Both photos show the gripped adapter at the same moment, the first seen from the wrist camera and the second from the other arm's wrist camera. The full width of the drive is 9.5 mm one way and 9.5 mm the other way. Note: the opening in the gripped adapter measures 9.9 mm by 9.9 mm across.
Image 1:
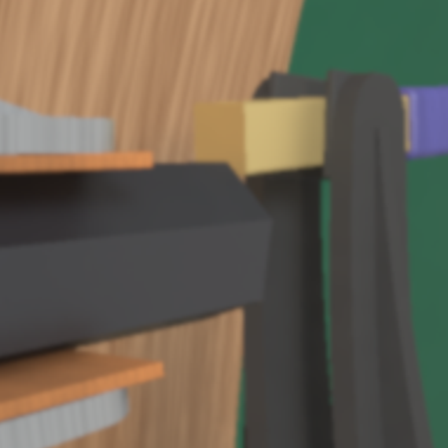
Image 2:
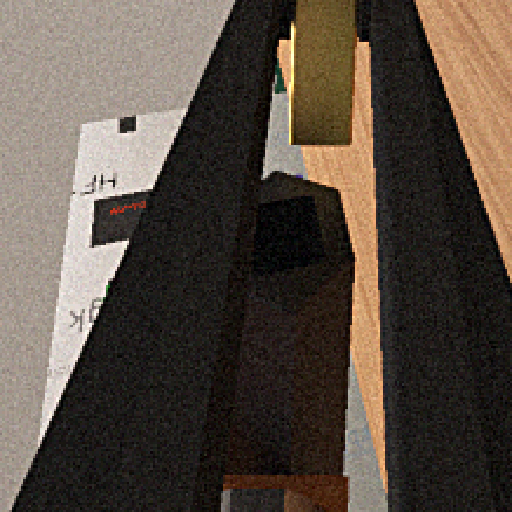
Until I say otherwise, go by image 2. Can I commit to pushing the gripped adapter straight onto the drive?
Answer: Not yet. Tilt the gripped adapter's back end 3° toward the viewer, pivoting on its leading end. Turn it 13° anticlockwise, as seen from its back end. Move the gripped adapter 4.7 mm to the right and 12.3 mm away from the viewer. Then push it straight on.
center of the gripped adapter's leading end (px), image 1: [217, 241]
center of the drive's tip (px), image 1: [219, 138]
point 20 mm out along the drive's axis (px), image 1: [118, 148]
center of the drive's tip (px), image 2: [321, 121]
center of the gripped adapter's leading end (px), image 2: [284, 233]
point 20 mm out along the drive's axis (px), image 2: [316, 235]
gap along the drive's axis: 6.5 mm
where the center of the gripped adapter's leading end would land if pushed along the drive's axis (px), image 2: [286, 190]
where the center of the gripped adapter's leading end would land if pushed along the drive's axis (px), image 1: [248, 234]

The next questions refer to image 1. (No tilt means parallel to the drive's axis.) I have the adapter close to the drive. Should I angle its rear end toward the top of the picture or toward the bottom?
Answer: Bottom
